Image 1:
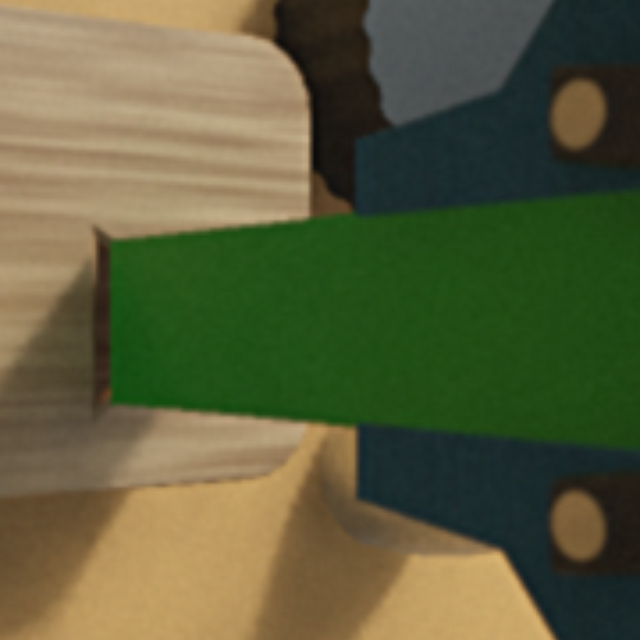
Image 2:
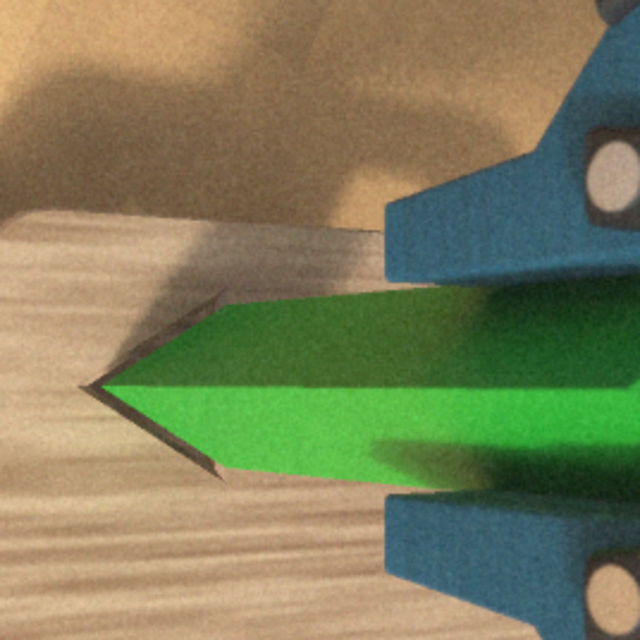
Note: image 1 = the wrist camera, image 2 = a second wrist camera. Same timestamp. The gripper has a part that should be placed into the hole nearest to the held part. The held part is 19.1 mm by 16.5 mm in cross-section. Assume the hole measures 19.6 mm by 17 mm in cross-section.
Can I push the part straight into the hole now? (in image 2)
Yes. It's lined up and straight, so push it straight in.
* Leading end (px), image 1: [150, 322]
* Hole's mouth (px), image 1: [141, 322]
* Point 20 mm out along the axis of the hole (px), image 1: [236, 322]
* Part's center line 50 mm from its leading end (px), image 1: [450, 319]
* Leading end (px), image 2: [185, 386]
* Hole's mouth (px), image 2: [177, 385]
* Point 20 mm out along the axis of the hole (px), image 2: [275, 385]
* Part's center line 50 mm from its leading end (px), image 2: [488, 388]
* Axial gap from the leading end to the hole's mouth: 1.9 mm
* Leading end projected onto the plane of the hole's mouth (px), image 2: [177, 386]
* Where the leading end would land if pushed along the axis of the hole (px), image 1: [142, 321]
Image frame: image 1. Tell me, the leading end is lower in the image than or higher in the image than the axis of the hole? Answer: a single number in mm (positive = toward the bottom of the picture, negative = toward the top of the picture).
-0.1
